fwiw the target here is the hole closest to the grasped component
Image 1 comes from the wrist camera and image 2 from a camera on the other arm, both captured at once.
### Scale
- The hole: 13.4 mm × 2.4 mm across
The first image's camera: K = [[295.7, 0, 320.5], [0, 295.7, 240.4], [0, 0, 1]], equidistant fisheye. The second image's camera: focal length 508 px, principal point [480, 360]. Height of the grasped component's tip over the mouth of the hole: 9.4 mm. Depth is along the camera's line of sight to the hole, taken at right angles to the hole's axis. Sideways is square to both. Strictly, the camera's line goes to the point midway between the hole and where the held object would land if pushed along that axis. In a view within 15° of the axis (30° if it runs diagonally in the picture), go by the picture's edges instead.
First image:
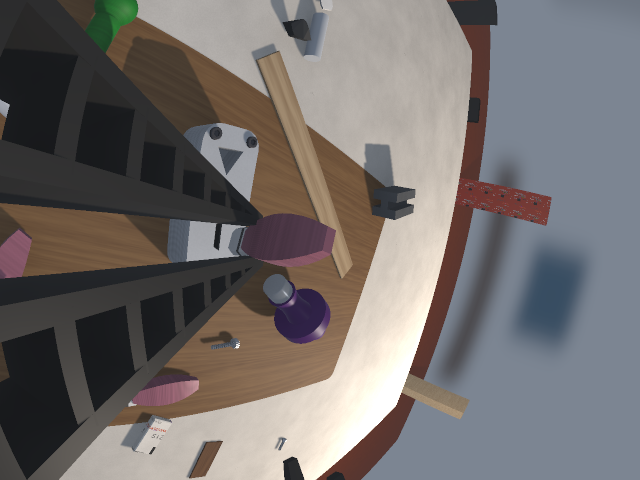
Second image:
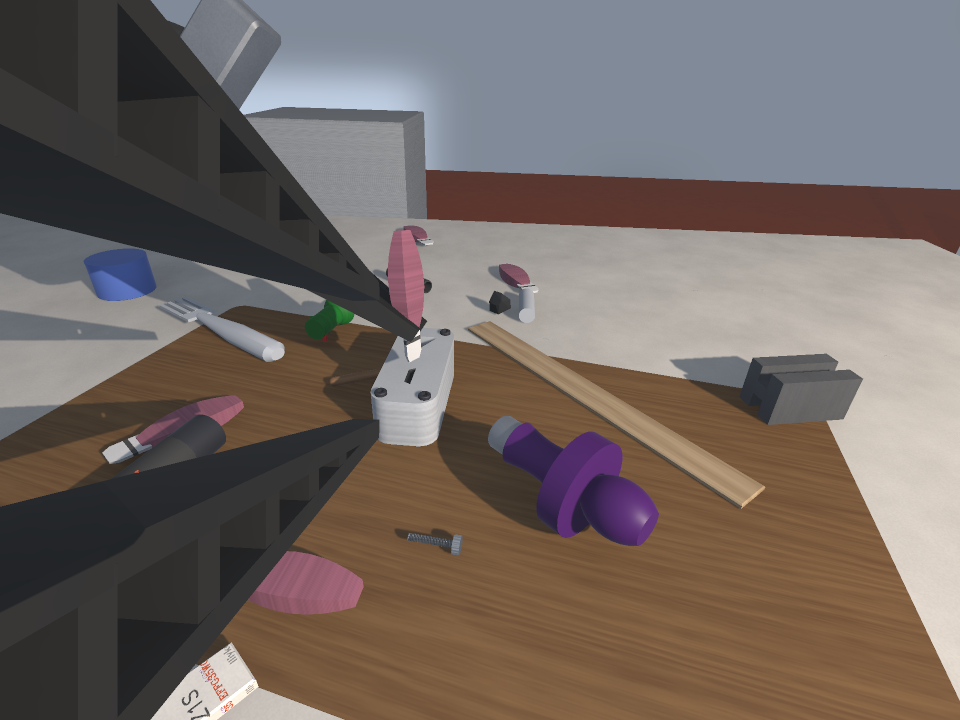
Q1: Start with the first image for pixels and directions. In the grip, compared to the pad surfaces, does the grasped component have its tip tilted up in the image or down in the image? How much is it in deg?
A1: 0°
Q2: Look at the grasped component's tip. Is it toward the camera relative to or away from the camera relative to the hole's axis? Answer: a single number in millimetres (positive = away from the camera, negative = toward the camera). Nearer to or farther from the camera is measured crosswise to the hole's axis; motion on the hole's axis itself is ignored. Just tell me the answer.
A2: 2
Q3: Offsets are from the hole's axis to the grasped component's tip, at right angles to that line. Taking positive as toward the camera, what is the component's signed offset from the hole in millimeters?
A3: -2 mm
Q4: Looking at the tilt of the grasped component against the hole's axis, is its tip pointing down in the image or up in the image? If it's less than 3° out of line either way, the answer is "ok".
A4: down
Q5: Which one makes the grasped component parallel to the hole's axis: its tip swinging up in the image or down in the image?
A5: up
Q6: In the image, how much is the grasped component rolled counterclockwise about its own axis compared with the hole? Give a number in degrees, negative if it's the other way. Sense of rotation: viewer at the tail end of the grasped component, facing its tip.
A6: -18
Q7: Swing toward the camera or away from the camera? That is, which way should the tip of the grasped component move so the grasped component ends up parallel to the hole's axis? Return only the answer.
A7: toward
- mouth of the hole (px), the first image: [217, 235]
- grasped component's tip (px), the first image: [231, 240]
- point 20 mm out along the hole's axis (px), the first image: [240, 246]
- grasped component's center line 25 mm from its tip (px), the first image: [262, 240]
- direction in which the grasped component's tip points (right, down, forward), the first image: [-0.71, 0.00, 0.70]
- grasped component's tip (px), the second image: [413, 359]
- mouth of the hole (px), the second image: [409, 375]
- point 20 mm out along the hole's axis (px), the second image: [407, 339]
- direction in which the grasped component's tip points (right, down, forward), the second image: [0.05, 0.96, 0.28]
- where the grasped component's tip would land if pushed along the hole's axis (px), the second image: [414, 376]
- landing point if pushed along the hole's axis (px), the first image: [221, 235]
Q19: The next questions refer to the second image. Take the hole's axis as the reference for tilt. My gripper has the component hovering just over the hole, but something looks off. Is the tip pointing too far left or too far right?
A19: Too far right.
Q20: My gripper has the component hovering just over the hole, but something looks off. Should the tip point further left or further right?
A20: Further left.
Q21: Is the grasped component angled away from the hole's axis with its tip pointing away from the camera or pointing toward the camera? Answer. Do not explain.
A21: toward
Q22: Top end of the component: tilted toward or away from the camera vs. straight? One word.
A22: away
